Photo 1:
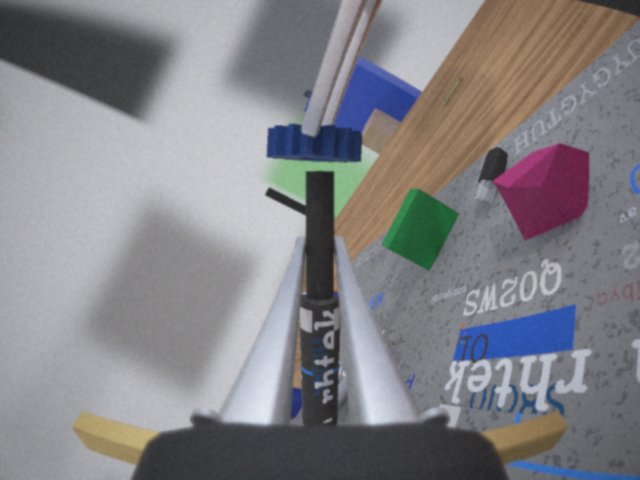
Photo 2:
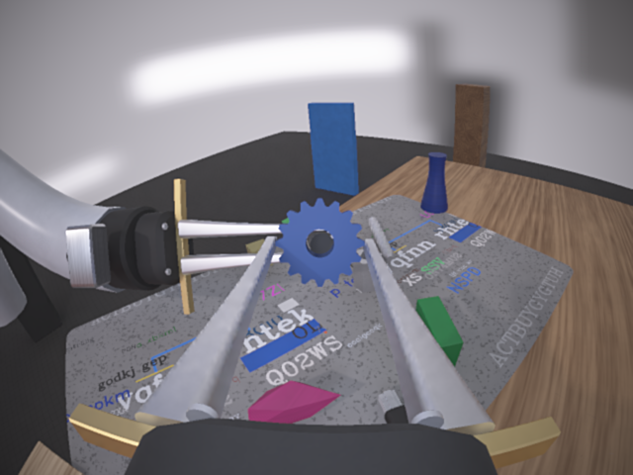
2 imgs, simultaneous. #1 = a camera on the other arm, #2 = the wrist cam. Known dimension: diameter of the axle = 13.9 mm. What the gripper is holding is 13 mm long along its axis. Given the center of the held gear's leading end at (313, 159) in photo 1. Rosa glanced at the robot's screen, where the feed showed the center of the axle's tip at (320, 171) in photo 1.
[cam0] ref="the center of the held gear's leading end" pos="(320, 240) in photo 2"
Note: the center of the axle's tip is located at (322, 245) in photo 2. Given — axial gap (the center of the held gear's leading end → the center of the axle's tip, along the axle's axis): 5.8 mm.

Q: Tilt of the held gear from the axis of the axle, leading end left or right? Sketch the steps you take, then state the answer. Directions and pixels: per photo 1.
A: Leading end at (313, 159)
10 mm back along its center line: (314, 138)
If it were straight, that would be at (313, 138)
The difference has a component of 1.1 px right
At about 2.13 px/mm, that's 1.1 / 2.13 = 0.5 mm
Its back end leans asin(0.5 / 10) = 3° that way, so its leading end points left
Answer: Left
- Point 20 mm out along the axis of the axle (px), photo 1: (320, 129)
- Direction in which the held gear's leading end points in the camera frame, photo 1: [-0.05, 0.98, 0.19]
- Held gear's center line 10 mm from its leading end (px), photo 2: (319, 242)
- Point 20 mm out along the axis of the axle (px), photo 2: (322, 248)
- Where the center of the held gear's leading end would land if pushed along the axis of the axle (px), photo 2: (320, 240)
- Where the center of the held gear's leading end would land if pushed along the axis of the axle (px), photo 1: (313, 171)
